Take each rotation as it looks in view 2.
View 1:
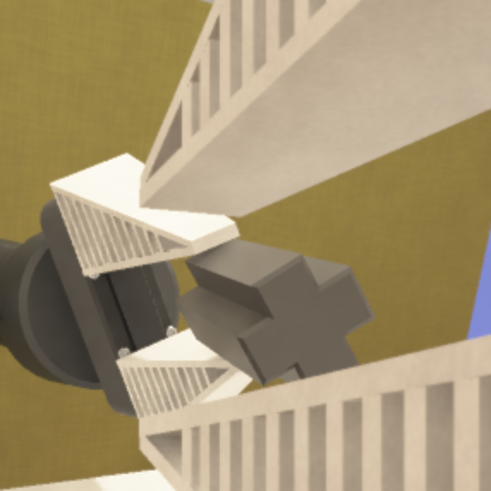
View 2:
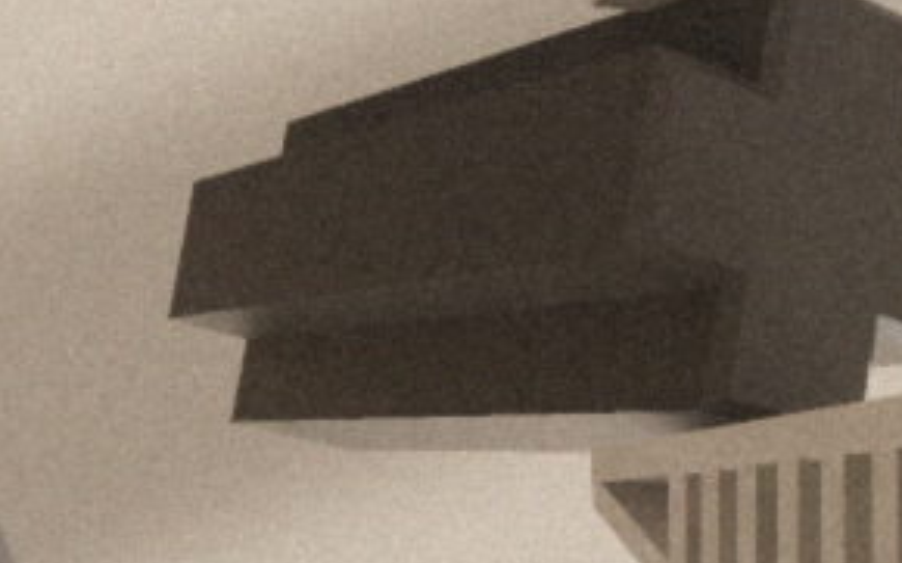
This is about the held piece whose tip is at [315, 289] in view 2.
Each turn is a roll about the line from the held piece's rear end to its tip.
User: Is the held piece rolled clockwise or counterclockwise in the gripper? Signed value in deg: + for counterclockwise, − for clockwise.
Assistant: -10
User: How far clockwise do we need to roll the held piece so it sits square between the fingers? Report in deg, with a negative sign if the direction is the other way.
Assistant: -10
